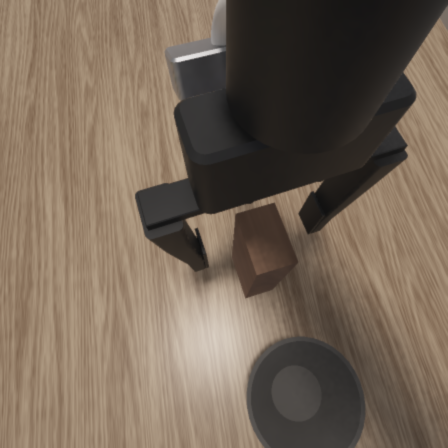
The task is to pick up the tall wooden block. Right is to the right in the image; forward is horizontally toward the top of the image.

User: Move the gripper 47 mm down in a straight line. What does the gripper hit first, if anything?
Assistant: Nothing
